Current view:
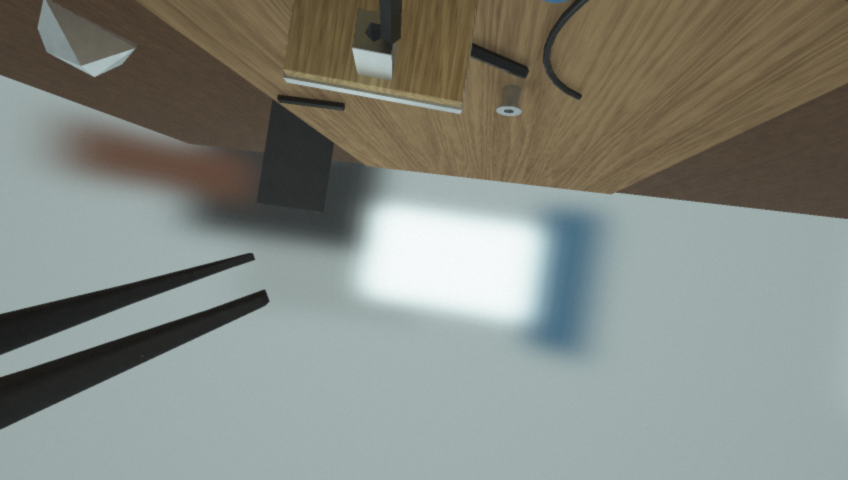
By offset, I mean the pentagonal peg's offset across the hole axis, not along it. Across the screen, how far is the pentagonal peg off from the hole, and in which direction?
8.5 mm to the right
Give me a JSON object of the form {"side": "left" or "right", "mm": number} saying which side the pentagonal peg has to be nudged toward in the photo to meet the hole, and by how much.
{"side": "left", "mm": 8.5}
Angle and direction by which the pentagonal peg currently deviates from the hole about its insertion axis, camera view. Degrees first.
10° counterclockwise
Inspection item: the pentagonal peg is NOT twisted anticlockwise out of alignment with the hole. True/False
False
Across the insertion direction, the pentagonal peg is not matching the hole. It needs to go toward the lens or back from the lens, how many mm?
Back from the lens, 2.8 mm.
